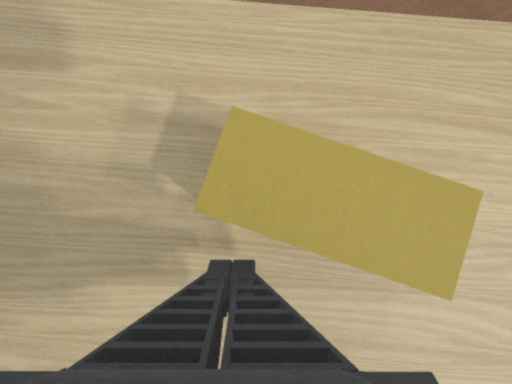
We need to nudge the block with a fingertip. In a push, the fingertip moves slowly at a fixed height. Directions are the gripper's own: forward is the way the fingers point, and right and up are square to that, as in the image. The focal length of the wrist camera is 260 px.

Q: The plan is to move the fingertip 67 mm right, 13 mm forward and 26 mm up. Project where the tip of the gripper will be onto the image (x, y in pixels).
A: [390, 196]

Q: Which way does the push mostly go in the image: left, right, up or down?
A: right

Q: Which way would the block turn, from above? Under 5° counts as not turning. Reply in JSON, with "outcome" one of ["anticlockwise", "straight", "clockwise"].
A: {"outcome": "anticlockwise"}

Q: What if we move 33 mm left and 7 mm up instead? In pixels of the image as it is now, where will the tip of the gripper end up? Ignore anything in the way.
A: [150, 252]

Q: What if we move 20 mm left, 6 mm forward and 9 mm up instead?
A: [186, 241]

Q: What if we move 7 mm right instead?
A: [250, 266]

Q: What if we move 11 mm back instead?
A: [230, 285]

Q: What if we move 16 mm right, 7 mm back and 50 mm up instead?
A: [274, 154]

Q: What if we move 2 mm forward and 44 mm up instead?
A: [228, 162]
